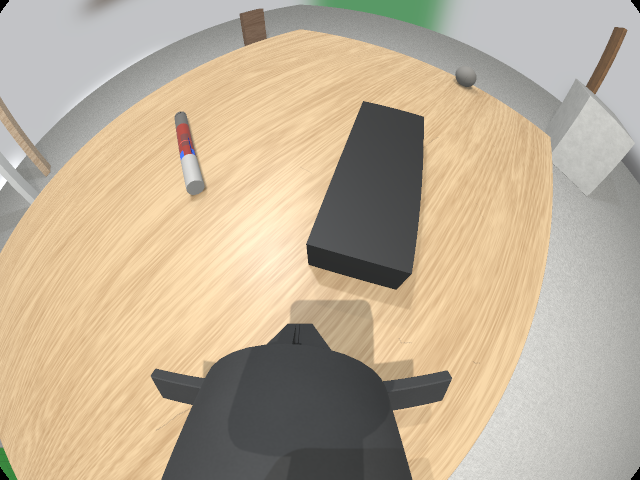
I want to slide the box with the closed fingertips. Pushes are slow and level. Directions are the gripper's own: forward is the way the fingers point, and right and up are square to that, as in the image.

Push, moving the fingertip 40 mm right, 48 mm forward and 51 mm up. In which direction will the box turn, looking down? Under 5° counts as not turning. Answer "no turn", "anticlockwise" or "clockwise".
no turn

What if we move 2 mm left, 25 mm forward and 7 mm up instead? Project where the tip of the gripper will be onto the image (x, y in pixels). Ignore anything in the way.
(298, 299)
